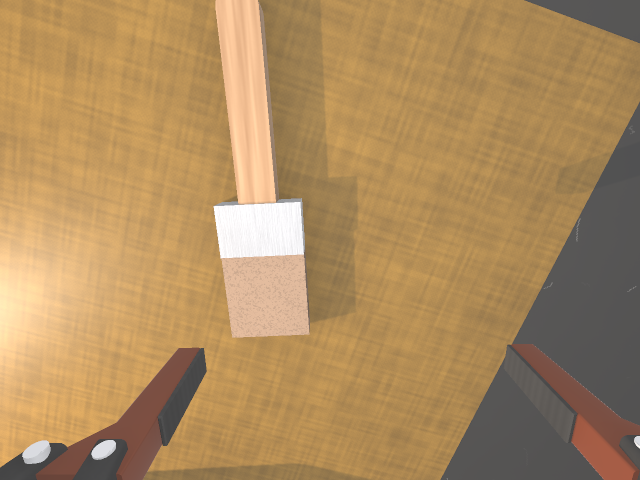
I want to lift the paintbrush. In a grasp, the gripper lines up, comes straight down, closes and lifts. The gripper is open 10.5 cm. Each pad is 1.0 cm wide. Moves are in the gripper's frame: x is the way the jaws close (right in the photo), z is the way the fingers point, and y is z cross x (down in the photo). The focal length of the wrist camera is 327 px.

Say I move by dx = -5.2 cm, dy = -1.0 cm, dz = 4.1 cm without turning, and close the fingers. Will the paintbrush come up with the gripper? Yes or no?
No

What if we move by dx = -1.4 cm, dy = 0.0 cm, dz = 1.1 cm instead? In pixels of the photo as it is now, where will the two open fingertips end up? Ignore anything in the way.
(179, 342) and (453, 339)

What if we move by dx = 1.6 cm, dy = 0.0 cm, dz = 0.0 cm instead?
(251, 359) and (551, 355)

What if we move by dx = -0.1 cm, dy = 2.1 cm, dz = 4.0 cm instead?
(235, 346) and (451, 344)

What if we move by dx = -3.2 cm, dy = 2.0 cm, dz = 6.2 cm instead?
(190, 323) and (380, 321)

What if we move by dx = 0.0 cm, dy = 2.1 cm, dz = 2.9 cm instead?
(232, 360) and (464, 358)

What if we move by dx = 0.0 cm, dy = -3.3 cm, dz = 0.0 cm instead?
(194, 271) and (518, 266)

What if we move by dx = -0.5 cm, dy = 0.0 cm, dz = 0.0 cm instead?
(190, 359) and (489, 356)
